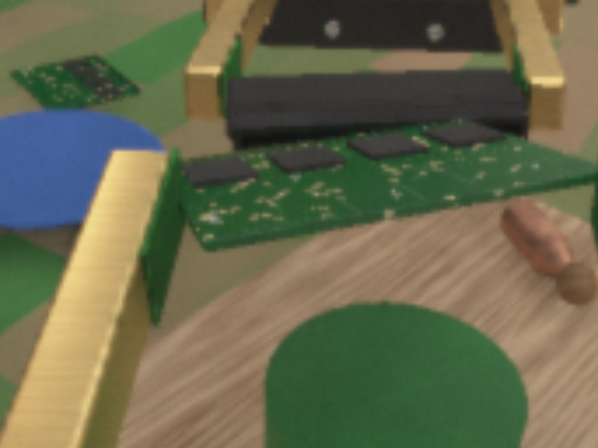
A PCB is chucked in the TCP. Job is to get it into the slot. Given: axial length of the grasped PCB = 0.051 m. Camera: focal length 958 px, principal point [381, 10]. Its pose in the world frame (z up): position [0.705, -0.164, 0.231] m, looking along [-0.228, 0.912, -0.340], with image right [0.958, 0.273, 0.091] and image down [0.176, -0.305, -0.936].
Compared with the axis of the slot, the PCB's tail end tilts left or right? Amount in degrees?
right, 15 deg
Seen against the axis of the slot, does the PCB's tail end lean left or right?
right
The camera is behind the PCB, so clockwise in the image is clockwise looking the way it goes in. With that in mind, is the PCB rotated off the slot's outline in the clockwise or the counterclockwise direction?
It's rotated off in the counterclockwise direction.
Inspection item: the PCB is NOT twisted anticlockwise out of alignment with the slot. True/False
False
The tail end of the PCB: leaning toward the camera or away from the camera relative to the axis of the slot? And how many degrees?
toward, 14 deg
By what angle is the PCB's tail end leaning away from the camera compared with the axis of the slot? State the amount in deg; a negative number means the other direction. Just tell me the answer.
-14
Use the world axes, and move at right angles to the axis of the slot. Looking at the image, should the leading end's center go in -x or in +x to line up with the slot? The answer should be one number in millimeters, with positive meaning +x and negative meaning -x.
15
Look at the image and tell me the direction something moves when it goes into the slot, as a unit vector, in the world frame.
[-0.40, 0.92, -0.02]
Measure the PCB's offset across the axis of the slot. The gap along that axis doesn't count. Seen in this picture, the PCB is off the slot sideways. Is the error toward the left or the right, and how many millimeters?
Toward the left, 13 mm
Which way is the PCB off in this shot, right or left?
It's off to the left.
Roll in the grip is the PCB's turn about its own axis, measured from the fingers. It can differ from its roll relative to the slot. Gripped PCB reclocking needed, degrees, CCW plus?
-5°
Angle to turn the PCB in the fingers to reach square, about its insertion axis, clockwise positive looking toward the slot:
+5°
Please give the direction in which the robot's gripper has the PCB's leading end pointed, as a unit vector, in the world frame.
[-0.54, 0.78, -0.32]
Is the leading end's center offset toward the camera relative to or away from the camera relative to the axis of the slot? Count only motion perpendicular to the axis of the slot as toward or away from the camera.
toward
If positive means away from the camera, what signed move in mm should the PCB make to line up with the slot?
+12 mm
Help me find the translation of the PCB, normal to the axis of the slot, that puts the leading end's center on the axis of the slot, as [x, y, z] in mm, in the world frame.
[14.6, 6.2, -8.2]
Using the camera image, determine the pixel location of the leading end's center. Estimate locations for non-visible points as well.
[317, 143]
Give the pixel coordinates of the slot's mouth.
[383, 134]
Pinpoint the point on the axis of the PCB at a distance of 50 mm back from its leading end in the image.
[421, 206]
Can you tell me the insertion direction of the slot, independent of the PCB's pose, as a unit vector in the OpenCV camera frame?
[-0.14, -0.33, 0.93]
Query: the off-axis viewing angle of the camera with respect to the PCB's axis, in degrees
19 deg
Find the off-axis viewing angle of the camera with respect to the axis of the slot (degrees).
28 deg
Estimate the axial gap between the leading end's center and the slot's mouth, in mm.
21 mm
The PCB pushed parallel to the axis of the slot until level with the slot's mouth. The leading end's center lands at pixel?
[309, 96]
